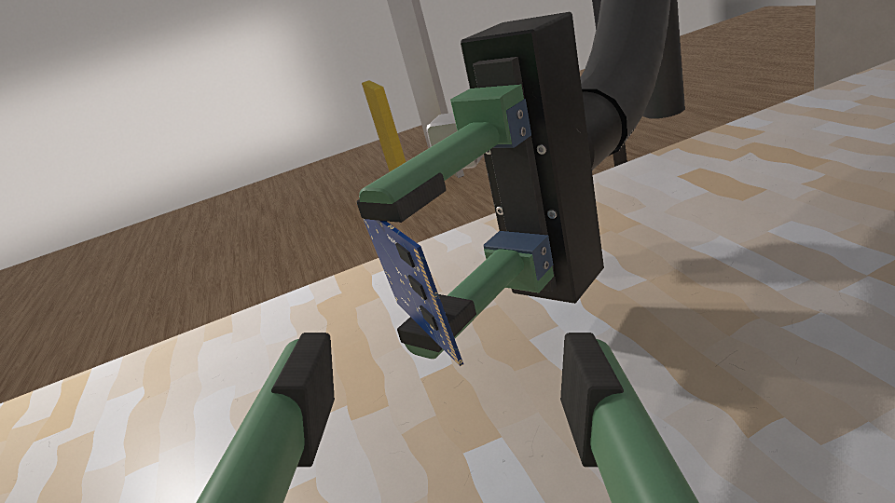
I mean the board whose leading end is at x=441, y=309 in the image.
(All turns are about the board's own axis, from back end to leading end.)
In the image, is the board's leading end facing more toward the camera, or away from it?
toward

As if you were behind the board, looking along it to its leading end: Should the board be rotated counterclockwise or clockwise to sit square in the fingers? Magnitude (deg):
4.3° counterclockwise

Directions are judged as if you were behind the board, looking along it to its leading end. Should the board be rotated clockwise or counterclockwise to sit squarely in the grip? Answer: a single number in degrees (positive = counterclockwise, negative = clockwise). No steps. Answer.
4.3
